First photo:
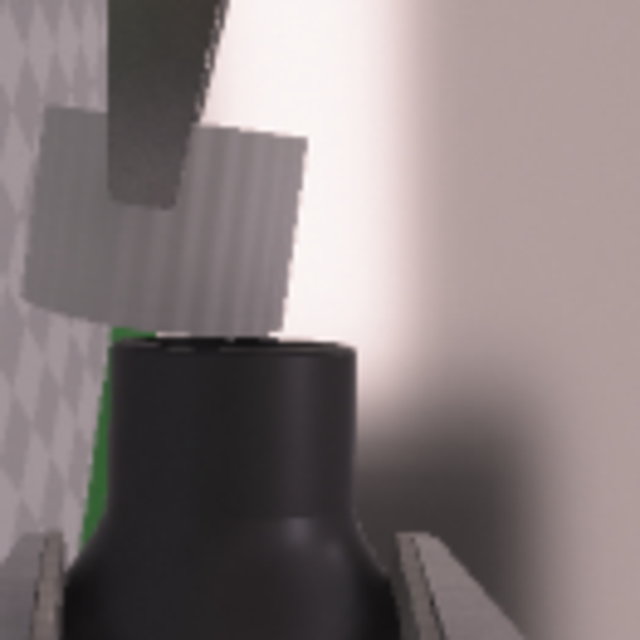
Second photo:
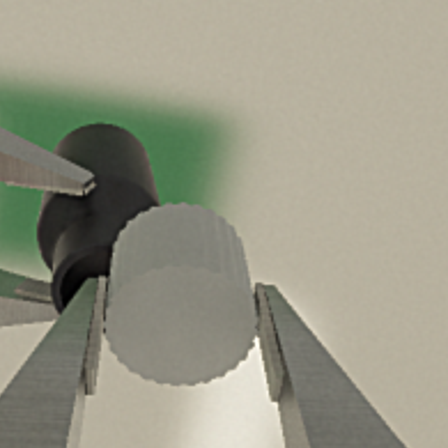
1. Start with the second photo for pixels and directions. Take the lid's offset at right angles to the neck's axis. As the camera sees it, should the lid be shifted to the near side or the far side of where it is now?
the far side

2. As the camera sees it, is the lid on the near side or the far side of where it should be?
the near side

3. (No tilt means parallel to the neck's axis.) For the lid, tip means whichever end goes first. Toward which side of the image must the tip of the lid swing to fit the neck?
Left

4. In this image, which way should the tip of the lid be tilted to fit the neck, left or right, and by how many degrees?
Left, 7.4 degrees

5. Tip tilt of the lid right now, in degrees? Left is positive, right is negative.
-7.4°

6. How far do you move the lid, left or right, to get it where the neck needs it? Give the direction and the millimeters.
18.6 mm left

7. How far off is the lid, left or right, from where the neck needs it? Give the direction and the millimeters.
18.6 mm right

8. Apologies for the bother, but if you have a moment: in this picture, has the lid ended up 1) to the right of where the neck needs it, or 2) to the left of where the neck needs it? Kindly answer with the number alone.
1

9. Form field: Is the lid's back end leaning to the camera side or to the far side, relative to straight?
The back end leans 5.5° to the far side.
